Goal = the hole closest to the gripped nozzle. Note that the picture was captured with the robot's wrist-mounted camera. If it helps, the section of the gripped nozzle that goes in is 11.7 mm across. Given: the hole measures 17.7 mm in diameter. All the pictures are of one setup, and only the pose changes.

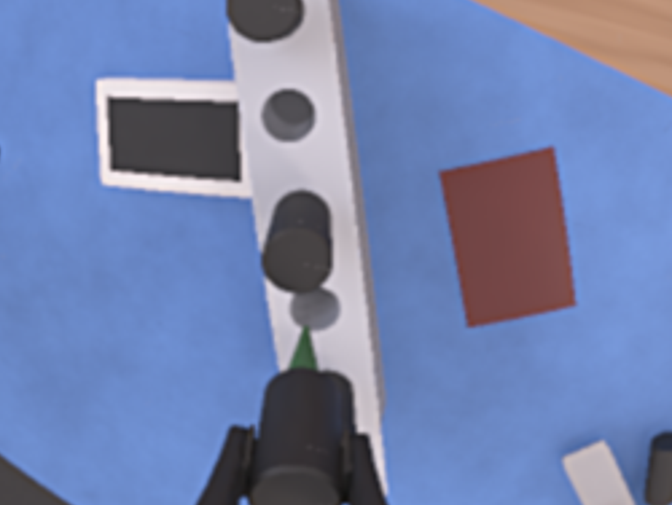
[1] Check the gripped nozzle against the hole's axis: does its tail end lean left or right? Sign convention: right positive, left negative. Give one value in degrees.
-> 0.0
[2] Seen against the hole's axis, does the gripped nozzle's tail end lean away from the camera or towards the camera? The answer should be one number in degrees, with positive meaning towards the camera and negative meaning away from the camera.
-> 0.0
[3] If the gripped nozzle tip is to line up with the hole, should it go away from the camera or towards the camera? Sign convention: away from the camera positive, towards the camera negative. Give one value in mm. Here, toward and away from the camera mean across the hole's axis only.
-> 1.2

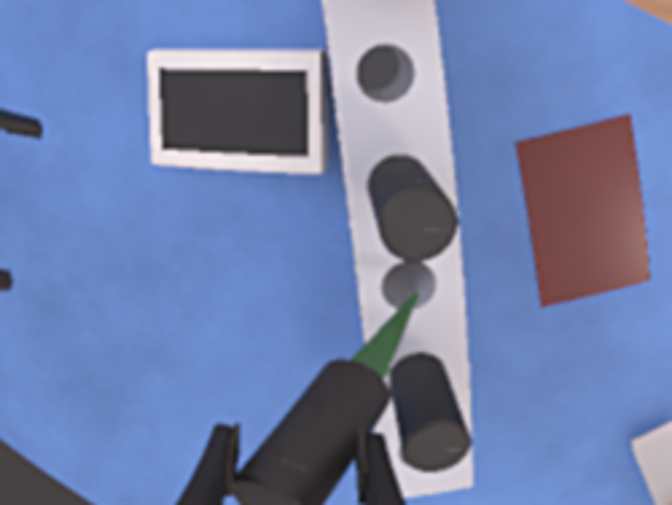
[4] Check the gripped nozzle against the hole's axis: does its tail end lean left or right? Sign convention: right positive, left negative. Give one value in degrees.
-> -31.3
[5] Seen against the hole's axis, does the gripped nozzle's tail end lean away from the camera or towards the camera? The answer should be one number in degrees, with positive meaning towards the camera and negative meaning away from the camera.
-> -5.7
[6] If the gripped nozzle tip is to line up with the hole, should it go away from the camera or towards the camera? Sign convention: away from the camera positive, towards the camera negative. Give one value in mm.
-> 2.0

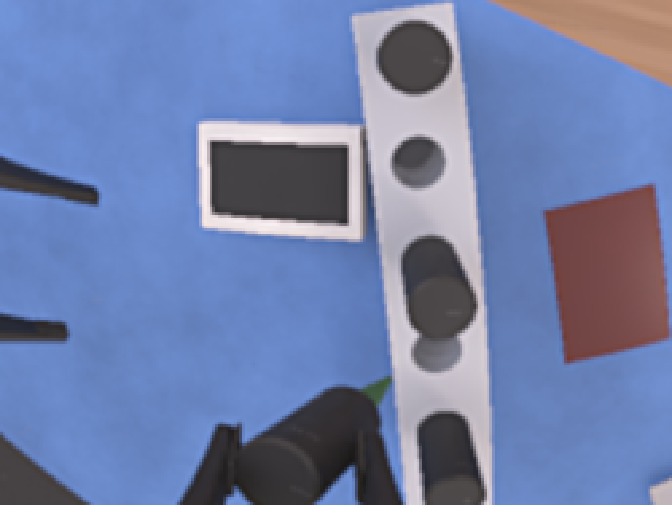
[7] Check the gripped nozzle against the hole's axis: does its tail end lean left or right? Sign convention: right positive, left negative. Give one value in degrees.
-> -15.5
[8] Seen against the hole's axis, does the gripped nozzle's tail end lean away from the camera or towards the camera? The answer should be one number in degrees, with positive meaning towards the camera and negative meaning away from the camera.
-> 14.8
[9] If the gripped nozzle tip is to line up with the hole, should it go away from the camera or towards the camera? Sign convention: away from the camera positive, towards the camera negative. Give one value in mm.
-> 2.9

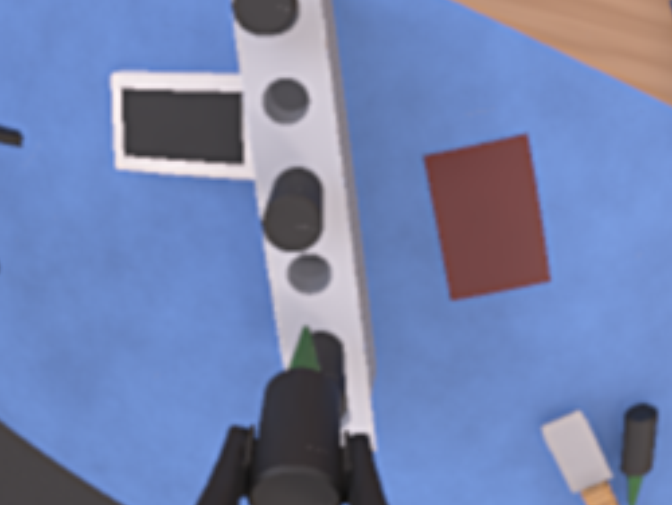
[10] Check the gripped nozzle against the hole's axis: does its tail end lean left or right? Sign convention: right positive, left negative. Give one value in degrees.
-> 0.0
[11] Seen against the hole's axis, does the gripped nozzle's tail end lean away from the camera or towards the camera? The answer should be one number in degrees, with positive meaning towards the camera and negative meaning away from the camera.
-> 0.0
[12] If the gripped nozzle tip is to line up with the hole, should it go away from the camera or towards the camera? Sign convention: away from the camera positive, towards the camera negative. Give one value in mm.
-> 0.0

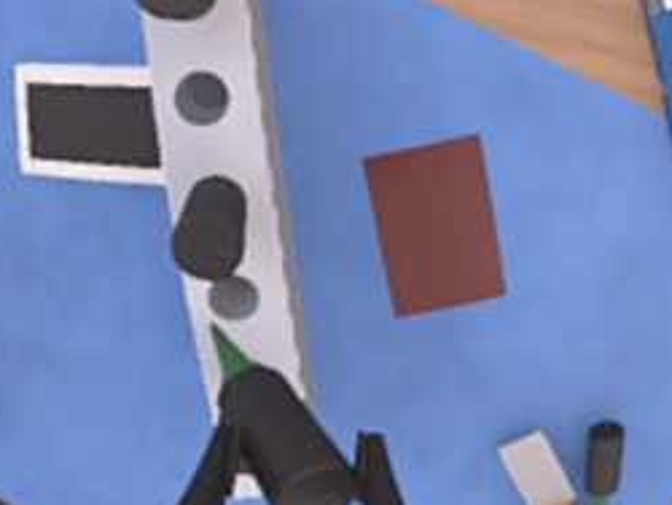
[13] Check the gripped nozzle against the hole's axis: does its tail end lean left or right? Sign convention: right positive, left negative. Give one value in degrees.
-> 18.0
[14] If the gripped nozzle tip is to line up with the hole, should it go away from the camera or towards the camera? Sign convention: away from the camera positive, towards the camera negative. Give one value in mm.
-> -2.6
